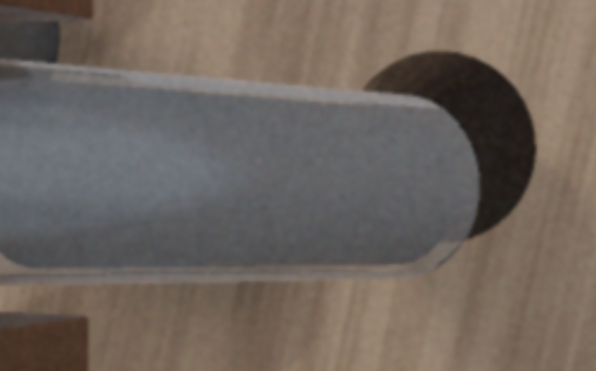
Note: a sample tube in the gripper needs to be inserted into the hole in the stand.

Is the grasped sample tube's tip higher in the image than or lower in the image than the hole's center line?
Lower
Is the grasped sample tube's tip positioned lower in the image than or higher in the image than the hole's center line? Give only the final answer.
Lower
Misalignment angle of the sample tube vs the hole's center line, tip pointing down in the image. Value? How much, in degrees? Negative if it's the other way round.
1
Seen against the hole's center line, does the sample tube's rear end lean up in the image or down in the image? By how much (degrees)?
Up, 1°
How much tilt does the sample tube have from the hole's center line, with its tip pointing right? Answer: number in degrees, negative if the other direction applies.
18
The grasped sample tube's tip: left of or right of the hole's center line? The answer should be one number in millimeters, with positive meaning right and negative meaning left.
0
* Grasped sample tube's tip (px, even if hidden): (406, 187)
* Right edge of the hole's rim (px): (536, 146)
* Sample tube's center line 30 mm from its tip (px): (122, 176)
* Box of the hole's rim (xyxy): [343, 50, 535, 243]
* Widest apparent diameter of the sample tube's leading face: 164 px
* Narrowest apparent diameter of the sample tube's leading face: 141 px
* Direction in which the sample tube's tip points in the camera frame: [0.72, 0.05, 0.69]
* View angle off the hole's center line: 14°
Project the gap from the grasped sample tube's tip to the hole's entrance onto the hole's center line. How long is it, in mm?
Hard to tell from nearly end-on: probably 0 to 14 mm. A side view would settle it.
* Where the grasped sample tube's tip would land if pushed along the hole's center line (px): (434, 186)
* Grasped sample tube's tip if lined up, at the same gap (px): (409, 145)
